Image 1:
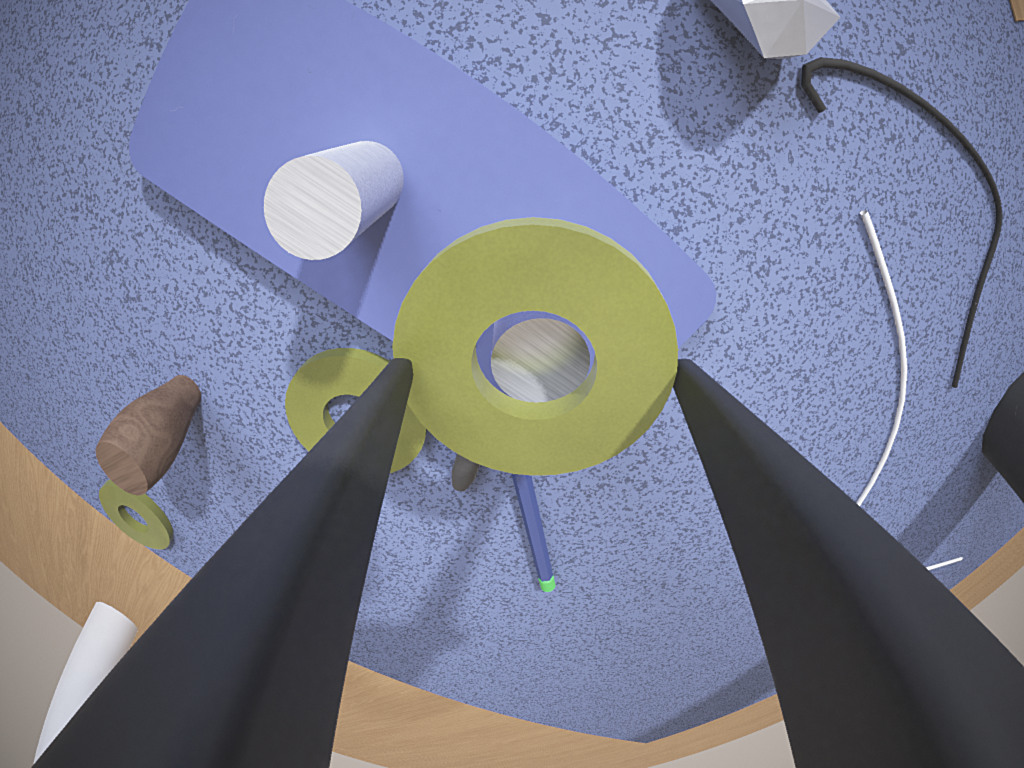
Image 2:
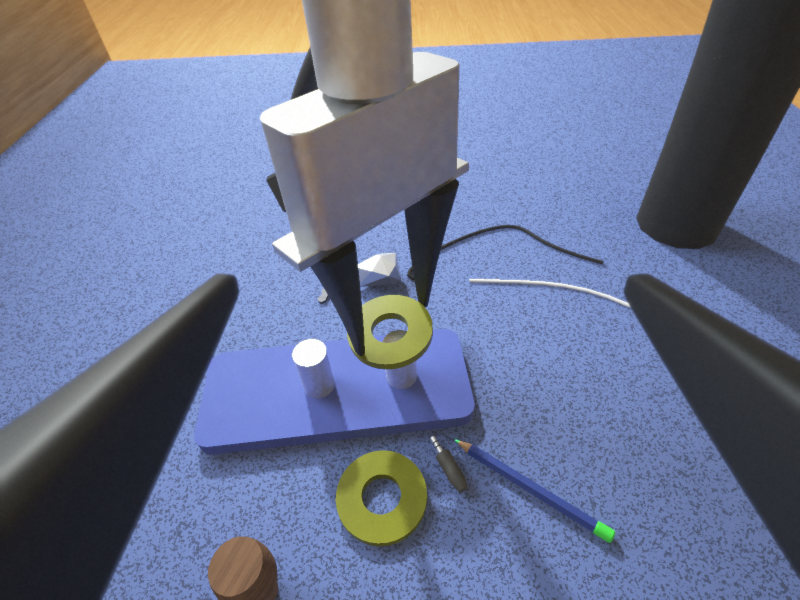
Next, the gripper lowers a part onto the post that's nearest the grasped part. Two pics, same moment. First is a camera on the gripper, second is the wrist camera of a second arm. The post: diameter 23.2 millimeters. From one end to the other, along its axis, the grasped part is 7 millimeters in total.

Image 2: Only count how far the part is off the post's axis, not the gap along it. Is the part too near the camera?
No
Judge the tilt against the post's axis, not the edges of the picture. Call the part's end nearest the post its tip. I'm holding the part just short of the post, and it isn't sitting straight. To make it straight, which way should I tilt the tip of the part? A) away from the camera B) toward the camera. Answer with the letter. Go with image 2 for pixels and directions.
B
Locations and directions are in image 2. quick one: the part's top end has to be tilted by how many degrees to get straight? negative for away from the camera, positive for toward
-3°
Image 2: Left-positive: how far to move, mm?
-5.3 mm
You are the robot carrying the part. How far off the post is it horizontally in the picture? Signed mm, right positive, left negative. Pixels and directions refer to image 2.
-5.3 mm
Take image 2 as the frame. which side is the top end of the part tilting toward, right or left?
left
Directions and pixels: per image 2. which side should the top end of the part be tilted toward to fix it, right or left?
right
